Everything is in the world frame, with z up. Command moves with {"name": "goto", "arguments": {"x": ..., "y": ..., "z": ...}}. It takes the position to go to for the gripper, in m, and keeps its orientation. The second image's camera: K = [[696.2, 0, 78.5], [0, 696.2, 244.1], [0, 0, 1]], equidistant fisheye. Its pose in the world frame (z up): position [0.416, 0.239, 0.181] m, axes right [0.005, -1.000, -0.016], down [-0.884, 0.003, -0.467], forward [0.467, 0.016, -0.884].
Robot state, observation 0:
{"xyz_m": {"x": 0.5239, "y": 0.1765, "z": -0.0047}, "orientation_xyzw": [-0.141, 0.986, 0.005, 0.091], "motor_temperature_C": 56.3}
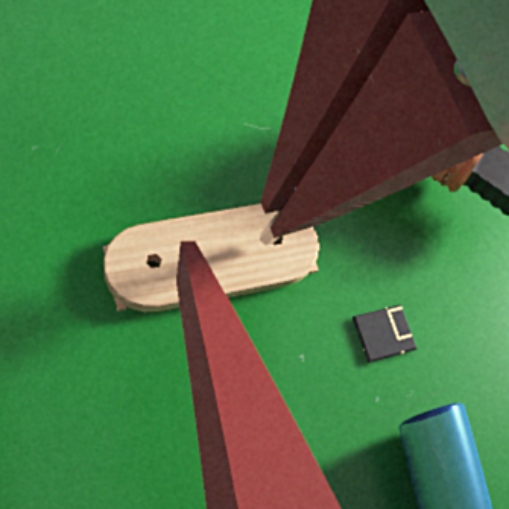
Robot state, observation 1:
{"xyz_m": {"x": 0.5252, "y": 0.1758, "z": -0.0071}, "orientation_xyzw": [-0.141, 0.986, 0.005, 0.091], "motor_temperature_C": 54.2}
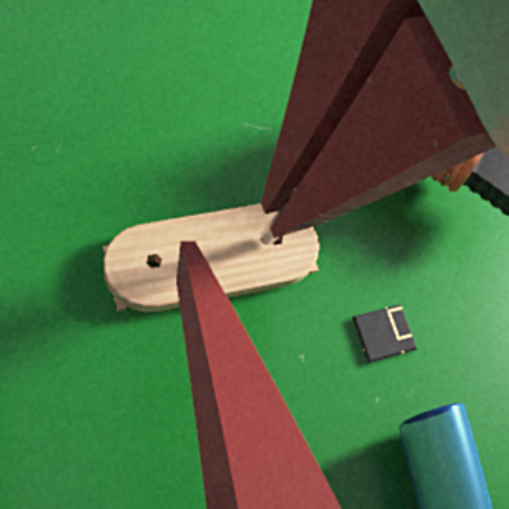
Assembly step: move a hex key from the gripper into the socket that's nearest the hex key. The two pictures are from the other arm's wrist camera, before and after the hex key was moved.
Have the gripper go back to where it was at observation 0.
{"name": "goto", "arguments": {"x": 0.5239, "y": 0.1765, "z": -0.0047}}
